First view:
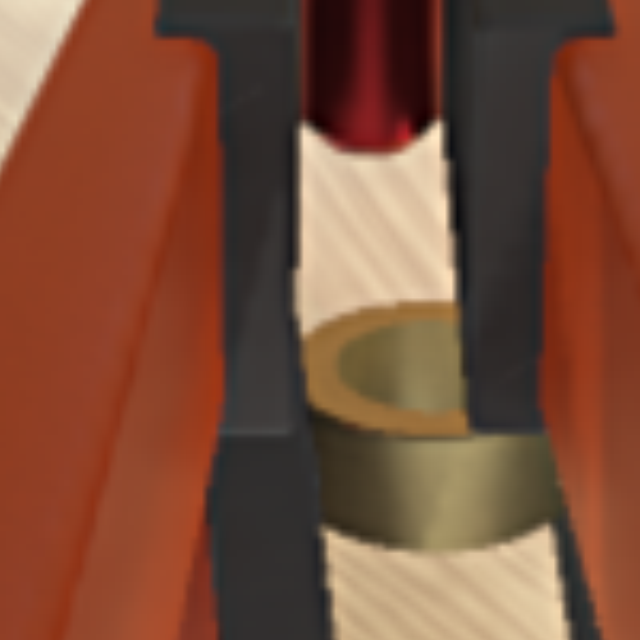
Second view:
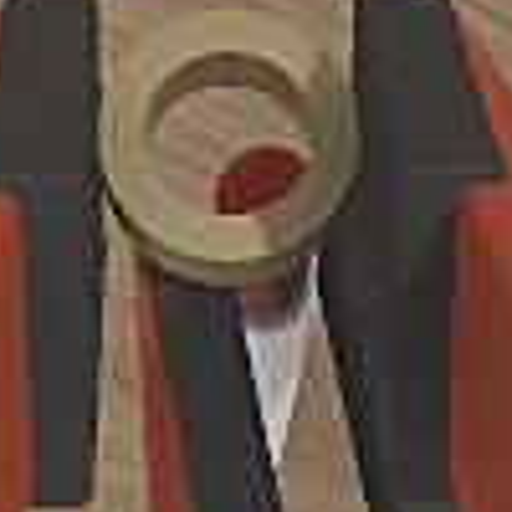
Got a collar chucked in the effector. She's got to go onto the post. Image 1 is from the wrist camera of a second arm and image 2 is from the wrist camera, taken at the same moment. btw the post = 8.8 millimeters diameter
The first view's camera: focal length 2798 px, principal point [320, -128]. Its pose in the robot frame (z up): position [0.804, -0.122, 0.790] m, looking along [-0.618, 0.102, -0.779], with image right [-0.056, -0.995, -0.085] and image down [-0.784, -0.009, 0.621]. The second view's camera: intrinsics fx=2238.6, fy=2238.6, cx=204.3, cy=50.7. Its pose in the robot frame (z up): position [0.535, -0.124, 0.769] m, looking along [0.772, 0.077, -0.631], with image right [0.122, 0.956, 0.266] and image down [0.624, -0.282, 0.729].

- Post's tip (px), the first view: [370, 140]
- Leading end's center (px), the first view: [431, 364]
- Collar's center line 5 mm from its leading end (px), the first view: [430, 435]
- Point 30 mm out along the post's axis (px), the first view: [367, 565]
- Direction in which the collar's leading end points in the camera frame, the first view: [0.00, -0.95, -0.30]
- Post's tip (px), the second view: [270, 192]
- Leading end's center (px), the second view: [227, 163]
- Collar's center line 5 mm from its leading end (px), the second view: [228, 144]
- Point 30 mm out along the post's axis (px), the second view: [283, 75]
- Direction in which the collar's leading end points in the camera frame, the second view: [0.00, 0.33, 0.95]
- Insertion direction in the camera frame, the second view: [0.00, 0.33, 0.95]
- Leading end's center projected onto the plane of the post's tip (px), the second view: [225, 214]
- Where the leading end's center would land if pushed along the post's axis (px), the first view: [434, 147]
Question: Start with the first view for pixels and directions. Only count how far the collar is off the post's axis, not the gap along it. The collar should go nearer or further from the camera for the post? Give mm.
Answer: Further, 1 mm.
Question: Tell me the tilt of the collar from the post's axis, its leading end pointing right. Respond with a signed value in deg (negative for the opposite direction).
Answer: 0
